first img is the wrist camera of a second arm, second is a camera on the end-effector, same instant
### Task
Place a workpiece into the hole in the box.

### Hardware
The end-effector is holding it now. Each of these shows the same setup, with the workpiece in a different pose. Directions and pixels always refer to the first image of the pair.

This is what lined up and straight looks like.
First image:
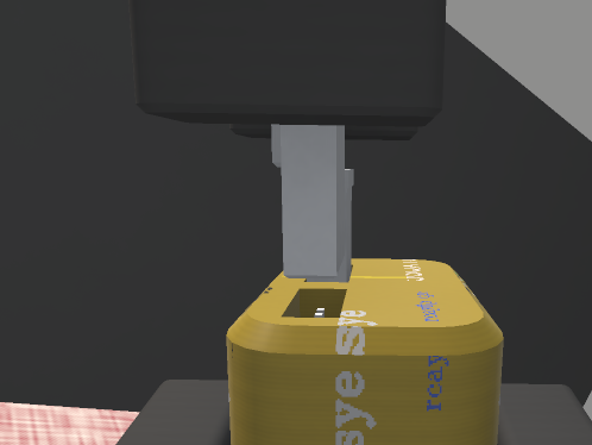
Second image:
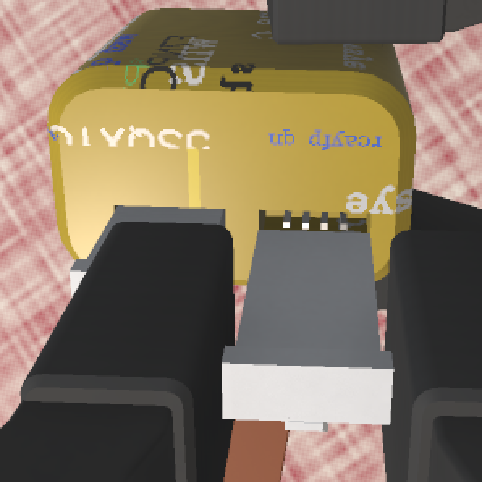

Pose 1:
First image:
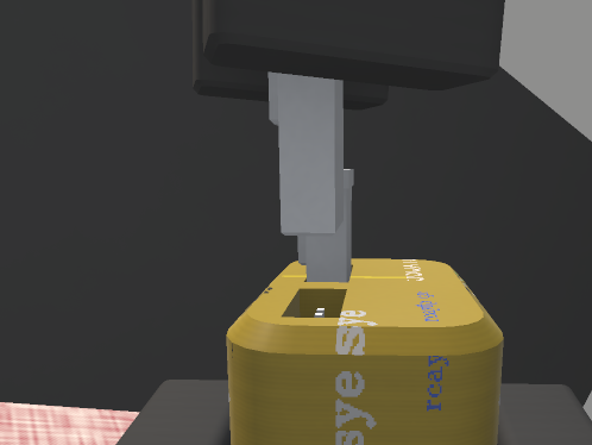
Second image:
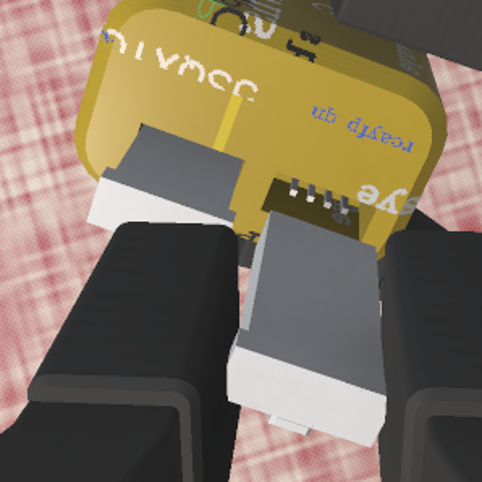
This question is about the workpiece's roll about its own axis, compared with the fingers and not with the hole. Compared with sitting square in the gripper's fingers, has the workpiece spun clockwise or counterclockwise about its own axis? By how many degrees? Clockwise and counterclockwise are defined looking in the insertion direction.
Clockwise, 20°
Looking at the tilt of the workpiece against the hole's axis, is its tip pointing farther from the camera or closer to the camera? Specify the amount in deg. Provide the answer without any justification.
0°
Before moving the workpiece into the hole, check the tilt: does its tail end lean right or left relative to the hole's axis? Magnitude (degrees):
0°
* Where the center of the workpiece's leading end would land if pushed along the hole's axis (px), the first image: (316, 301)
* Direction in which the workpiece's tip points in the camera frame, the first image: [-0.01, 0.98, 0.20]

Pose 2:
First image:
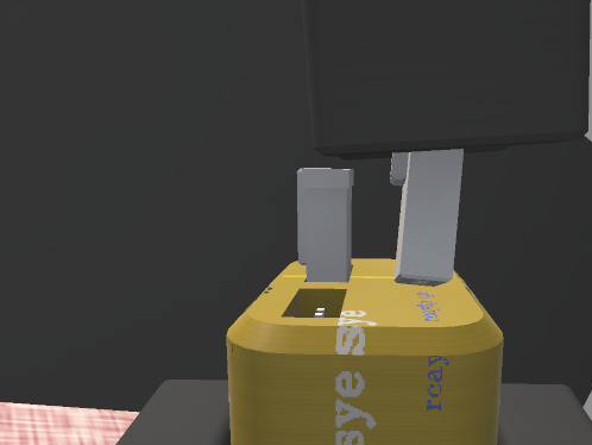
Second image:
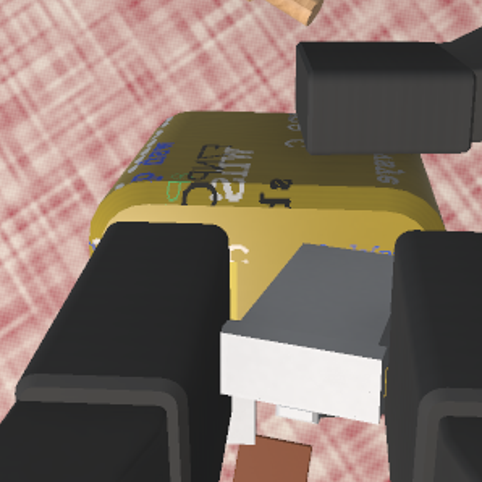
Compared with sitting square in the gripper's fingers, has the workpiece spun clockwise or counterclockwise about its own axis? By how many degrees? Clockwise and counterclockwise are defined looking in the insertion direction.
Clockwise, 1°
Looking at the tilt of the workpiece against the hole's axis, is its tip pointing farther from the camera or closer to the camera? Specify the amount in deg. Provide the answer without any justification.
Closer, 14°
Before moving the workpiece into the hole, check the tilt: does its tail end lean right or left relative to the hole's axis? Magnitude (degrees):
Right, 5°
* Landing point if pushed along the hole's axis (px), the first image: (419, 304)
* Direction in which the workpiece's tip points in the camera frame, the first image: [-0.09, 0.99, -0.05]

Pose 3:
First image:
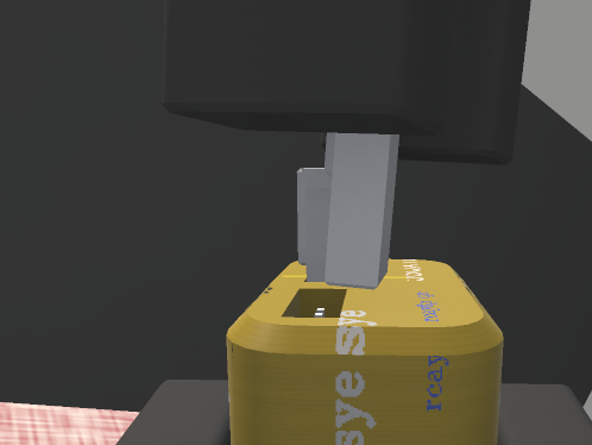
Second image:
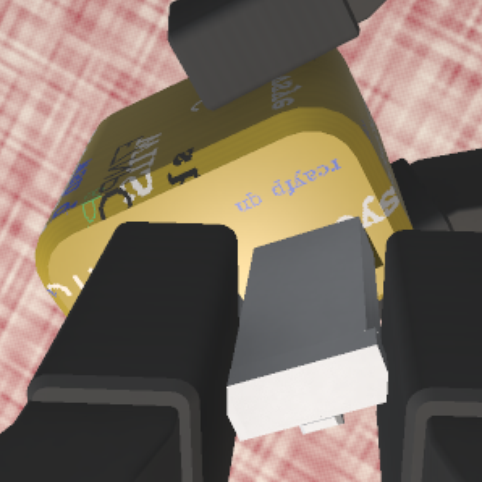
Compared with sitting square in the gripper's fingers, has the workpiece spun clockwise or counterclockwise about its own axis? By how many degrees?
Counterclockwise, 21°
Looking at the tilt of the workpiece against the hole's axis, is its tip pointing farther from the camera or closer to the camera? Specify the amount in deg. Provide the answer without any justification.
Closer, 3°
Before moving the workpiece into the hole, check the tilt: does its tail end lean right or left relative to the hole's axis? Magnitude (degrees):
Right, 4°
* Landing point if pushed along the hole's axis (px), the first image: (358, 303)
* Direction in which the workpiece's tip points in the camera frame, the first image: [-0.09, 0.99, 0.14]

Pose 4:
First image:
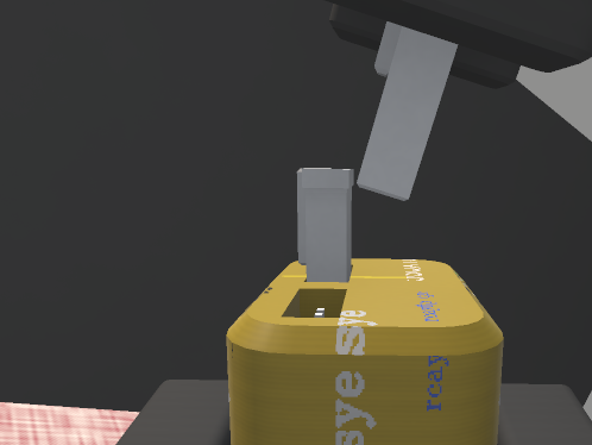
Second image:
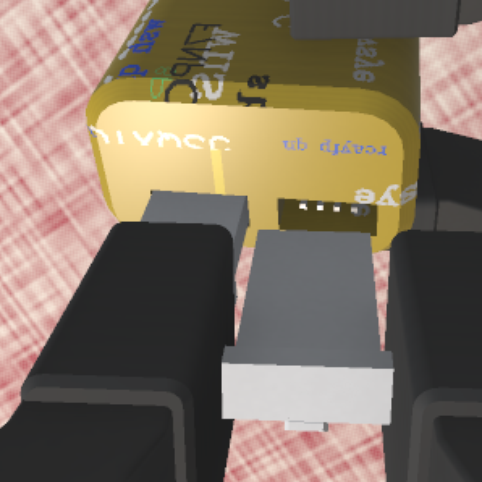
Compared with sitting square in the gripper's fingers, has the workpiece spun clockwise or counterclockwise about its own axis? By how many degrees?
0°
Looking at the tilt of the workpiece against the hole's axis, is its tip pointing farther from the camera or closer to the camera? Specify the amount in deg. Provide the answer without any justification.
Farther, 6°
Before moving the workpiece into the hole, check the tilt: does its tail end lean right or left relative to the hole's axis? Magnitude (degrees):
Right, 16°
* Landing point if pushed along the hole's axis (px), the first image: (381, 301)
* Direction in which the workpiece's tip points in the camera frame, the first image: [-0.29, 0.92, 0.27]

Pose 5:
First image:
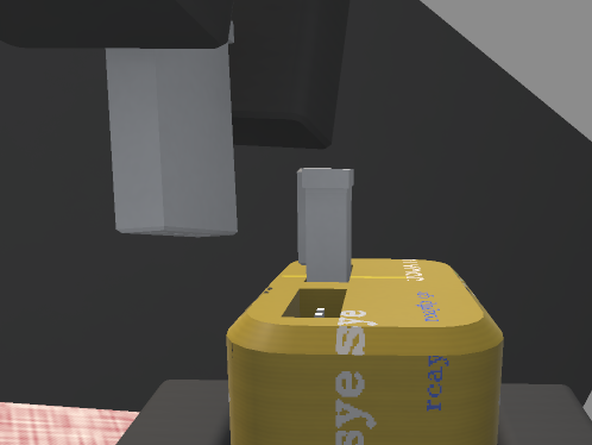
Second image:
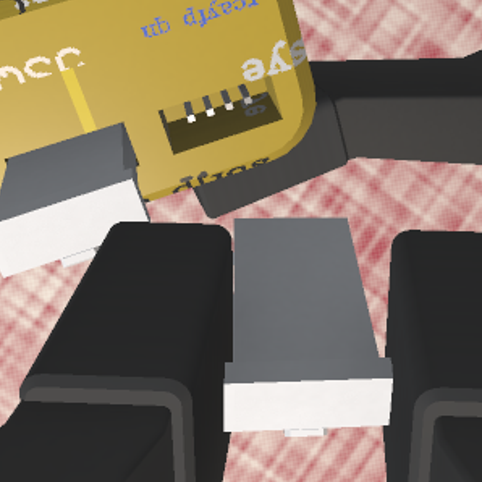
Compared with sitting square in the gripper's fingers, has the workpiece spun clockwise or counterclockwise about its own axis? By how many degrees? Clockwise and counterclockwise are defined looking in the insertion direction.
Clockwise, 2°
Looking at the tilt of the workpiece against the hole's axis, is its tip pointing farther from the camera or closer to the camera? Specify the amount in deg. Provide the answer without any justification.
Closer, 10°
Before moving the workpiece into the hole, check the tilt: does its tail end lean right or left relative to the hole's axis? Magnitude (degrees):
Left, 1°
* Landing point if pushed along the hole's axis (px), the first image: (186, 306)
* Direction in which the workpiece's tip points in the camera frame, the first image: [0.04, 1.00, 0.03]
